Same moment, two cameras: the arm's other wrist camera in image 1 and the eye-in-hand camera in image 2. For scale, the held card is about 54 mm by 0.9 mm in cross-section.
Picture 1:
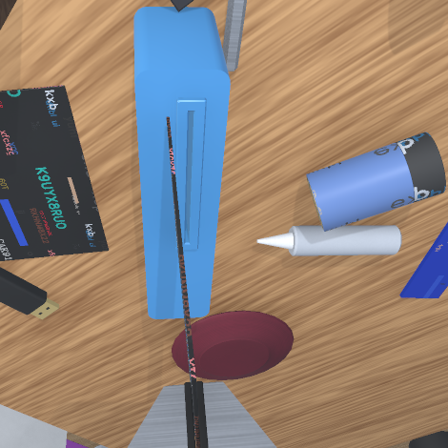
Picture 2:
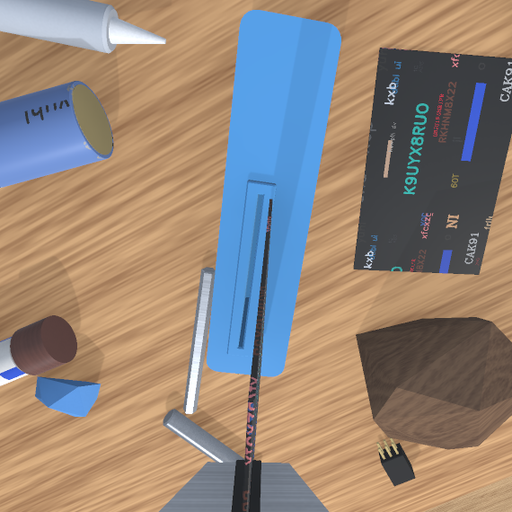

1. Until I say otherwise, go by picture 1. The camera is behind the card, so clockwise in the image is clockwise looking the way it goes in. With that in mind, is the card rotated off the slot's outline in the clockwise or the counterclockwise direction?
It's rotated off in the counterclockwise direction.

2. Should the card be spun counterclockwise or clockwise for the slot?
Clockwise

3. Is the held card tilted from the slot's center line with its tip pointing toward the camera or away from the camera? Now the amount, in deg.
0°

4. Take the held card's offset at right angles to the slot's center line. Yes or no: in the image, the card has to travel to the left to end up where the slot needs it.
No
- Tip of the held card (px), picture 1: x=173, y=189
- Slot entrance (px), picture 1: x=189, y=185
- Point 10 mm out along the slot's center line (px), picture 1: x=191, y=206
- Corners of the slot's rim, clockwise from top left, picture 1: x=189, y=115, x=193, y=115, x=189, y=241, x=185, y=241
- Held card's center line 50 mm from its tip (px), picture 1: x=185, y=310
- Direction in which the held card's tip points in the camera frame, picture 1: [-0.10, -0.77, 0.63]
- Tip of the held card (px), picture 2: x=265, y=280
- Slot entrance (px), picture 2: x=249, y=276
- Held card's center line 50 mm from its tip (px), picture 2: x=256, y=384
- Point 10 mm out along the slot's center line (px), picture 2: x=247, y=291
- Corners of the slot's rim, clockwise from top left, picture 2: x=257, y=197, x=262, y=198, x=242, y=345, x=238, y=345
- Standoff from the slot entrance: 1.4 mm
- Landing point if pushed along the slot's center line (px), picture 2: x=265, y=278
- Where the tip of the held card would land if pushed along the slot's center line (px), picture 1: x=173, y=186

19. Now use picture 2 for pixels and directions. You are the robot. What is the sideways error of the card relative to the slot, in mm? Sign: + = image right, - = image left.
+5.2 mm
